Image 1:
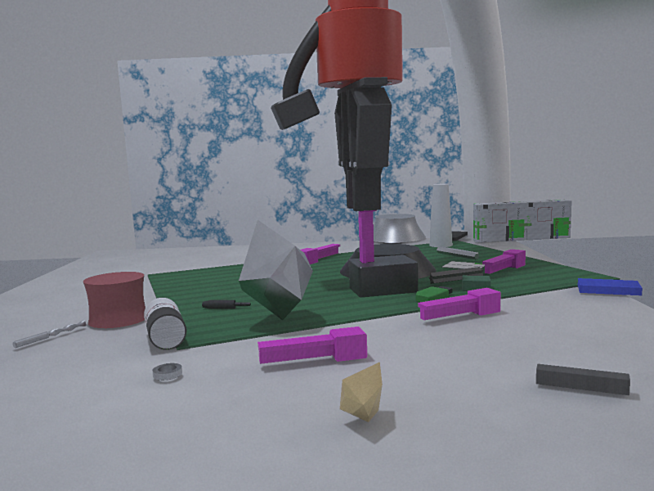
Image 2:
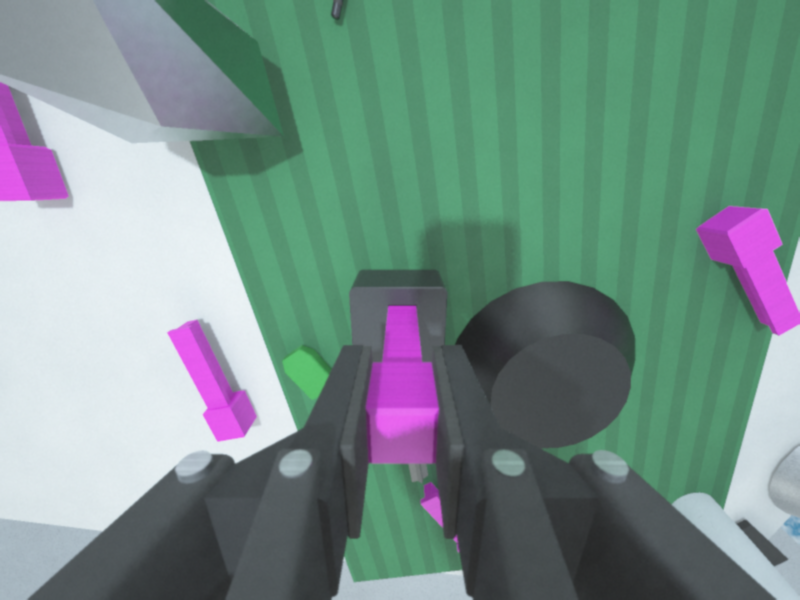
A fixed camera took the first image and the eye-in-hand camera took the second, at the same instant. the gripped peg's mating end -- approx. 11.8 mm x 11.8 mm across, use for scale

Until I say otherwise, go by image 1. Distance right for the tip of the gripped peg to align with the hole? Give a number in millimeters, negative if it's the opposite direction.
0

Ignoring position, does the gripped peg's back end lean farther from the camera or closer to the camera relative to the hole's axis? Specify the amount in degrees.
0°
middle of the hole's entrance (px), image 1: (367, 261)
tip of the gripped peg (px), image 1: (367, 261)
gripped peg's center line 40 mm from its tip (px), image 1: (366, 219)
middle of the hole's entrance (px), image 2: (402, 318)
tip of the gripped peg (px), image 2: (402, 318)
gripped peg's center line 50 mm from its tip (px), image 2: (402, 389)
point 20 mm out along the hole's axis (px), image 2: (402, 339)
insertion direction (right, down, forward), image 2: [0.00, -0.36, 0.93]
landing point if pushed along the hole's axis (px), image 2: (402, 318)
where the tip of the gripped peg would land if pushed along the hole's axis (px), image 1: (367, 261)
